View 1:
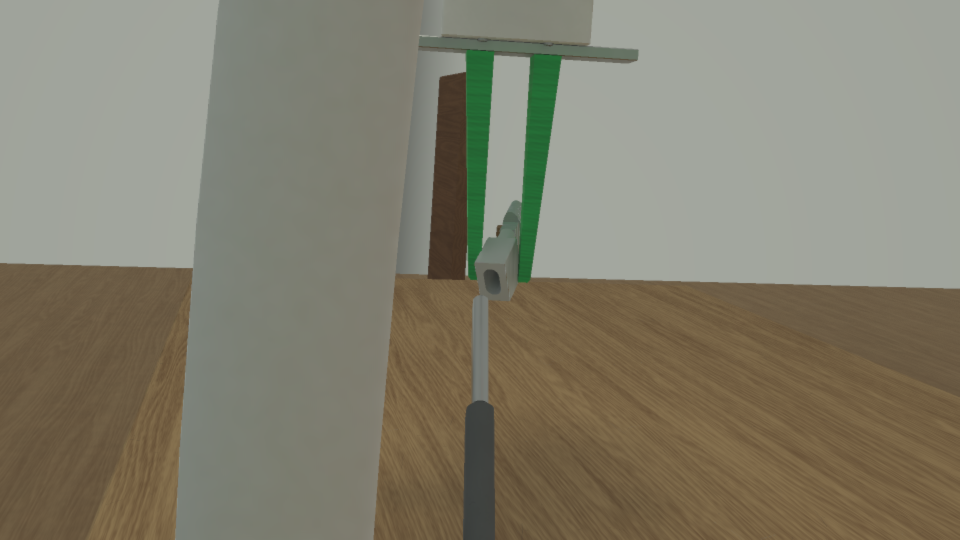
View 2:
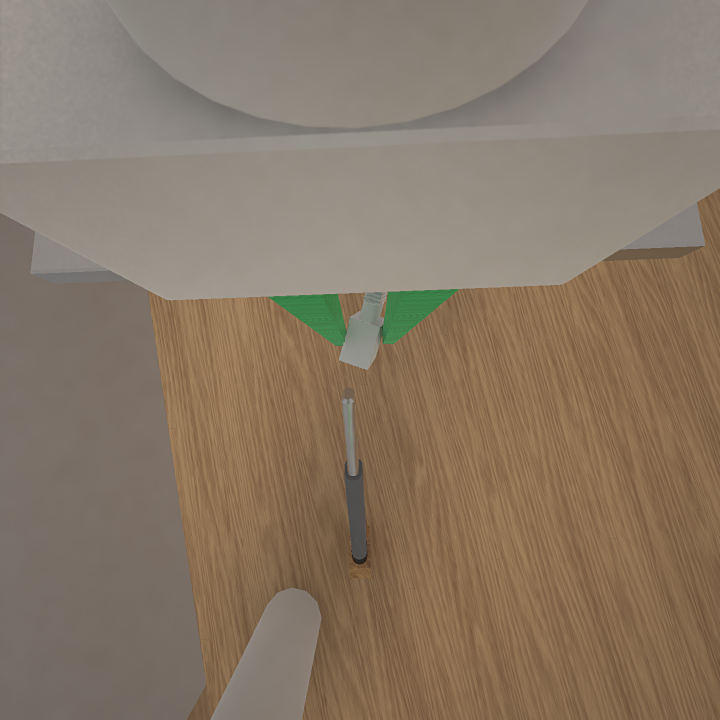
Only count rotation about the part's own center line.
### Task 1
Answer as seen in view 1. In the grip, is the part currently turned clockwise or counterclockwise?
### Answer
Counterclockwise
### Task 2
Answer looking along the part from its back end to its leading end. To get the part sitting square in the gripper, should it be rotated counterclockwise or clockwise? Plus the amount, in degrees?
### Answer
Counterclockwise, 13.0 deg
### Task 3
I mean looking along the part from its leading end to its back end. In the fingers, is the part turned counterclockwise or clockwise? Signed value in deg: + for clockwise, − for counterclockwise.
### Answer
-13.0
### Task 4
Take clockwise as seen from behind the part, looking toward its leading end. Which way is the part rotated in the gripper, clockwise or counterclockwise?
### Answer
Clockwise
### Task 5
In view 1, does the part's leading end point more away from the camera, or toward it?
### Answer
Toward
